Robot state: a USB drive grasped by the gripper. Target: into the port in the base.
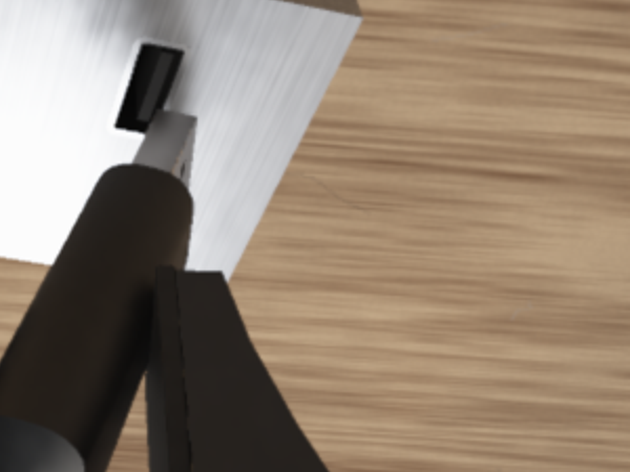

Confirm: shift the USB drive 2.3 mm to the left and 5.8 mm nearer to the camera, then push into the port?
Not yet. Tilt the USB drive's tail end 17.6 deg to the right and 7.6 deg further from the camera, pivoting on its tip. Roll it 12.7 deg clockwise, as seen from its tail end. Then make that move, and push it straight in.
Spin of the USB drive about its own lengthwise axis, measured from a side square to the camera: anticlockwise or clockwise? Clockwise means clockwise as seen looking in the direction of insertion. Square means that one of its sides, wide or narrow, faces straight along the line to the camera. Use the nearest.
Anticlockwise
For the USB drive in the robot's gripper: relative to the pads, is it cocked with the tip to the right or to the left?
Right
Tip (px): (173, 156)
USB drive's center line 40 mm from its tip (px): (50, 423)
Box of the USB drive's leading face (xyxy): [149, 106, 198, 202]
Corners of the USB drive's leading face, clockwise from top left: (157, 106), (198, 115), (187, 202), (149, 193)
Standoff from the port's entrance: 4.7 mm
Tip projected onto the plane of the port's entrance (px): (170, 128)
